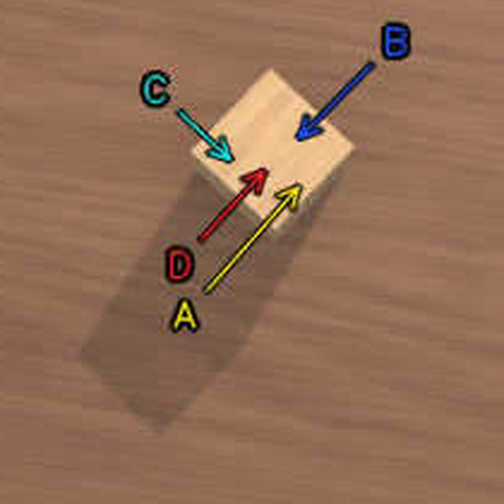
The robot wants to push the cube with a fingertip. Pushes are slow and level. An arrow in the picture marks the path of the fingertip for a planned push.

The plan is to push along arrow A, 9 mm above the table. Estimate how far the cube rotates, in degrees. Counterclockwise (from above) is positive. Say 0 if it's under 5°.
56
